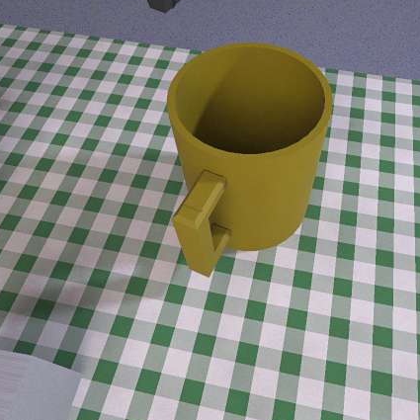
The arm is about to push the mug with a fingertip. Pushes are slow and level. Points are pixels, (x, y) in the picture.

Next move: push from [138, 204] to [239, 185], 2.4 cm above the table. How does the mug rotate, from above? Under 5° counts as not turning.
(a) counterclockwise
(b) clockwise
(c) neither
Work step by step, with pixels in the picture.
In the picture, it goes mostly right.
The center of mass is at [245, 170]. Projected to the push's height, it's at [245, 185].
The push's line passes through the center of mass.
Pushing right, through the center of mass, slides it with almost no turn.
Answer: c
